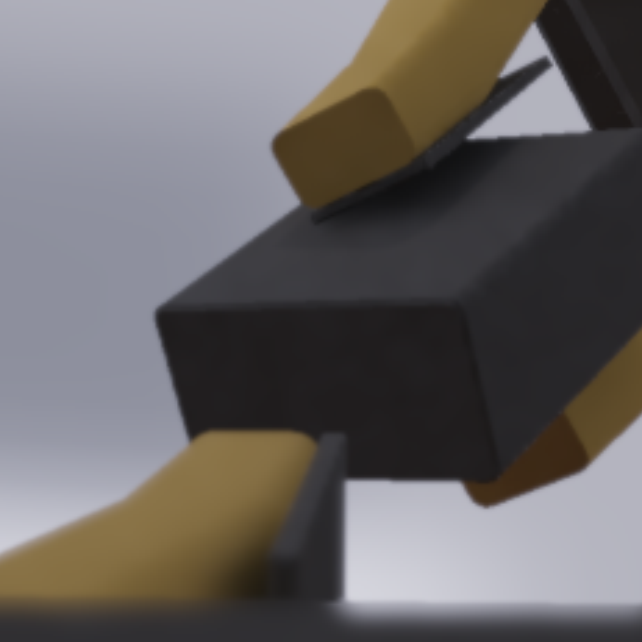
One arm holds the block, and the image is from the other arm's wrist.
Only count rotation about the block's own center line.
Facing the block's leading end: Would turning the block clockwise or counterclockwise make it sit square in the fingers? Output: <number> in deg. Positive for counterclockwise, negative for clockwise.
18.9

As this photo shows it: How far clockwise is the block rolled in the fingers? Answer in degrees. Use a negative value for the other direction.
18.9

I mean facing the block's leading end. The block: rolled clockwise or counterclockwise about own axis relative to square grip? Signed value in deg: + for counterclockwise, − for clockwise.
-18.9

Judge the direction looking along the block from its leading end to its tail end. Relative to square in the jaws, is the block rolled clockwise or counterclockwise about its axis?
Clockwise
